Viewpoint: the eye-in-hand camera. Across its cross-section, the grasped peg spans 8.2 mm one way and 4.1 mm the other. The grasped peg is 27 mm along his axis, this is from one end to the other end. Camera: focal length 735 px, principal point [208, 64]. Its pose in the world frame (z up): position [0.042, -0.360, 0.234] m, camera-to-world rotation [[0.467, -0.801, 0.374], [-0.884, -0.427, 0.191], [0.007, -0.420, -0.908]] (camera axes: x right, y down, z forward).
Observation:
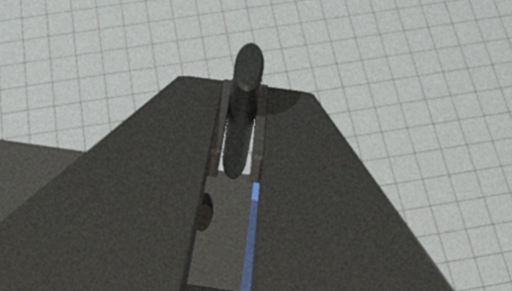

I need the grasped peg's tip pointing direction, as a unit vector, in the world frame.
[-0.19, -0.05, -0.98]

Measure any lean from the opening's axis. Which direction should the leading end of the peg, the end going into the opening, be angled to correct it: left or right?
right

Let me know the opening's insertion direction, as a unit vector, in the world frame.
[0.00, 0.00, -1.00]

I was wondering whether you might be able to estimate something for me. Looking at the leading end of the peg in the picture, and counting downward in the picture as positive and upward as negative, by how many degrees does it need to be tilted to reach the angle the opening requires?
-11°

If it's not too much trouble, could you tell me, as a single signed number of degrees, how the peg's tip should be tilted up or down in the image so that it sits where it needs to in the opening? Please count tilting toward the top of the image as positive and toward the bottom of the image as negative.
+11°

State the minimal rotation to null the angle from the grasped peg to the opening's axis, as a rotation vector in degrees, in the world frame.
[3, -11, 0]

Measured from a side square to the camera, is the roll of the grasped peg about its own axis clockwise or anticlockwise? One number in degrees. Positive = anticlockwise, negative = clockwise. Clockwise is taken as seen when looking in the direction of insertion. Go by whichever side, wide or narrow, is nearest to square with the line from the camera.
1

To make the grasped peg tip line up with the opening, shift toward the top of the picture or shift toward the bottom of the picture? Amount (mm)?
0 mm

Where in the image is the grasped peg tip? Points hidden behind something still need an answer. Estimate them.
[234, 158]

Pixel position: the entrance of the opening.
[203, 211]

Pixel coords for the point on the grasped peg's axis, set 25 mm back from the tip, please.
[248, 70]

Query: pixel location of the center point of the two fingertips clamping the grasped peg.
[244, 92]

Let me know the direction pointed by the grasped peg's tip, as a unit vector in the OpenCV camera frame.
[-0.05, 0.58, 0.81]

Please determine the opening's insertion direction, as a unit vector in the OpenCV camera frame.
[-0.01, 0.42, 0.91]

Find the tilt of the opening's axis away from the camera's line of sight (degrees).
13°

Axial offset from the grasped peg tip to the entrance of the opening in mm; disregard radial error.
Can't tell exactly from nearly end-on: about 28 to 45 mm. A side view would help.

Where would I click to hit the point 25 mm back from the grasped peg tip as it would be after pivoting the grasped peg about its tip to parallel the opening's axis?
[242, 101]

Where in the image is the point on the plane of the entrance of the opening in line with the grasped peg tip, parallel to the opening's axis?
[227, 213]

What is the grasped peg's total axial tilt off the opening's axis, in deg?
11°
